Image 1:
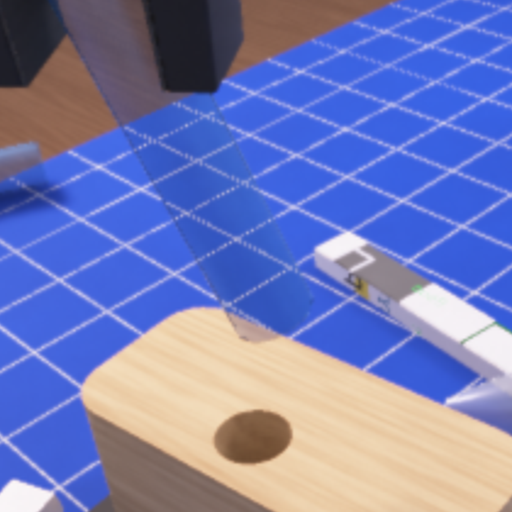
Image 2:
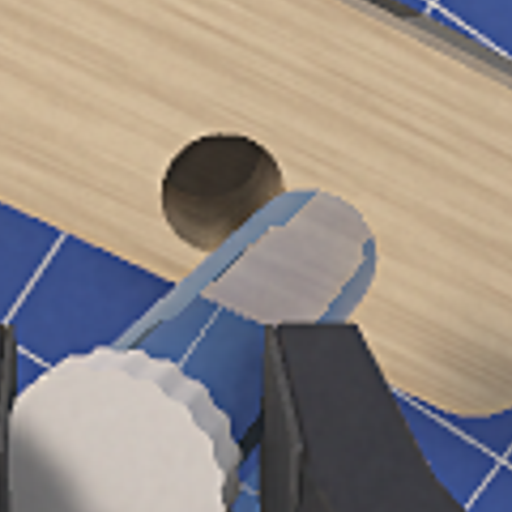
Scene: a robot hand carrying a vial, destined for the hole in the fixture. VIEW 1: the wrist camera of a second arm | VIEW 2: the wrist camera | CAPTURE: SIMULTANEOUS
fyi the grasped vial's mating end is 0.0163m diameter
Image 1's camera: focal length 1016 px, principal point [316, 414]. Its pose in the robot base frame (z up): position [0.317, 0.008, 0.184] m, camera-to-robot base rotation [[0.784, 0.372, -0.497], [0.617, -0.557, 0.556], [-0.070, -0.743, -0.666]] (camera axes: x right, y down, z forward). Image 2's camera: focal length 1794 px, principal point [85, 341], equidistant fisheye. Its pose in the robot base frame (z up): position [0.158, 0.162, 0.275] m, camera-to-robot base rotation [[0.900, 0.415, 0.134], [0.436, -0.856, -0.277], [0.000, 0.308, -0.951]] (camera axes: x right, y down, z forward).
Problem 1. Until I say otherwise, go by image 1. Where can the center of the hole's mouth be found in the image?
[253, 436]

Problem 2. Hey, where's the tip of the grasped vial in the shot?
[276, 318]

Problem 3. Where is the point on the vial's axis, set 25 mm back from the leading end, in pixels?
[218, 209]

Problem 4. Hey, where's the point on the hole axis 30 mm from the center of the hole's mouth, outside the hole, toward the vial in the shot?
[235, 324]

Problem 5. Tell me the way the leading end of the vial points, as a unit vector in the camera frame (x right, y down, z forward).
[0.39, 0.73, 0.56]

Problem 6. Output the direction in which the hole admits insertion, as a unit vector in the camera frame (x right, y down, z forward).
[0.07, 0.74, 0.67]

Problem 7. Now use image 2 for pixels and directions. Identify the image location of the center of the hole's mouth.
[223, 194]

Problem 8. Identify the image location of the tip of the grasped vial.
[312, 253]

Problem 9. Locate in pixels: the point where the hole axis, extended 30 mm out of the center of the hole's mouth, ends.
[241, 251]

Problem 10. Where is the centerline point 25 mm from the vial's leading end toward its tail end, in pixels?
[261, 310]

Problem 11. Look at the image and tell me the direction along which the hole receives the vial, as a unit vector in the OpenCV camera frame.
[0.00, -0.31, 0.95]

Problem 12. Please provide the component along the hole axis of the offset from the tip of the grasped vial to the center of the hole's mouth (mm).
32

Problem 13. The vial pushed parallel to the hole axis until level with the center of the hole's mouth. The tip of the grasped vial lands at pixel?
[283, 192]

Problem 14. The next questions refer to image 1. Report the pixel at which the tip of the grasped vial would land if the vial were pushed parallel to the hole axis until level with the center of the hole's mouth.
[291, 439]

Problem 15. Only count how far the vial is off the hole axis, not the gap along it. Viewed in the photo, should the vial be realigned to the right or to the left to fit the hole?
Left

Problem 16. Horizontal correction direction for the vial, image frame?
left

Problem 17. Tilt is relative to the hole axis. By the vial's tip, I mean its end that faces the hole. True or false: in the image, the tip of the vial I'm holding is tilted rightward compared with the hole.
True

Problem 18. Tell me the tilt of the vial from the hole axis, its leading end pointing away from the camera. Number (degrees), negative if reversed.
-7

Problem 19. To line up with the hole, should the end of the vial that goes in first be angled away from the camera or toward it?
away

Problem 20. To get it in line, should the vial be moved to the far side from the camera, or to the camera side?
To the far side from the camera, 3 mm.

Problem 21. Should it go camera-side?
No.
